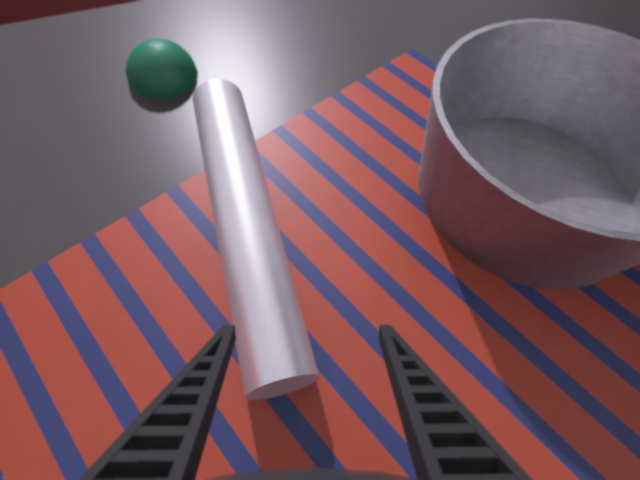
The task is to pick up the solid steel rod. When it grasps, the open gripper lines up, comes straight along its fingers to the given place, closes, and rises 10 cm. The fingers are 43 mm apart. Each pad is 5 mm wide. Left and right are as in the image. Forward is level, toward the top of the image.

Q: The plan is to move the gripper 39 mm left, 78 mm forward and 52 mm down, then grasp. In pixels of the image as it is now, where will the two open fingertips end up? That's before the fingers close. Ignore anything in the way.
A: (190, 212) and (275, 213)

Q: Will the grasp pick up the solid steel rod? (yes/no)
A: no
